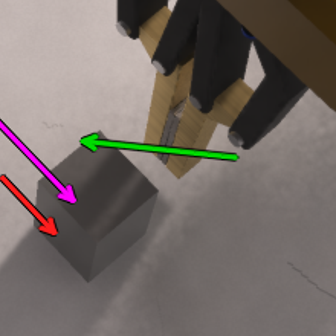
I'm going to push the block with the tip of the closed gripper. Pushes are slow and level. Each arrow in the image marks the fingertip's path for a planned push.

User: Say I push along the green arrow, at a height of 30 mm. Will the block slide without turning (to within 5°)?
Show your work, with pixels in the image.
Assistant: The push goes from [235, 157] to [83, 141].
In the image, it goes mostly left.
The center of mass is at [93, 208]. Projected to the push's height, it's at [96, 195].
The push's line passes above the center of mass.
Pushing left, above the center of mass, turns it counterclockwise.
Answer: No
